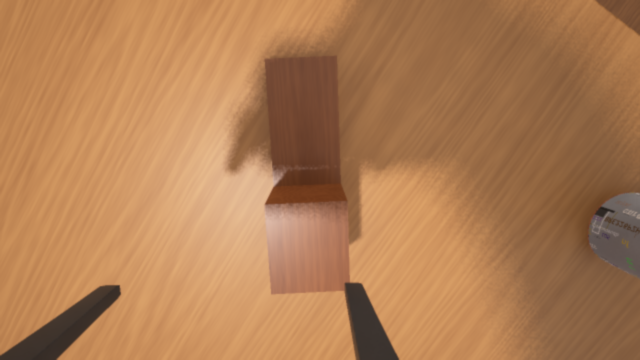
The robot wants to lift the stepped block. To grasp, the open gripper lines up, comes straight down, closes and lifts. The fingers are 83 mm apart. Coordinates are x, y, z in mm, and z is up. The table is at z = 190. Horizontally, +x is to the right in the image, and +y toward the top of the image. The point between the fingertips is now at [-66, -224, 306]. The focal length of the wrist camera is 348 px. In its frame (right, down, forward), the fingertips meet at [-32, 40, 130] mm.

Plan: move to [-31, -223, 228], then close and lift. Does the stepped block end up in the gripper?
Yes.
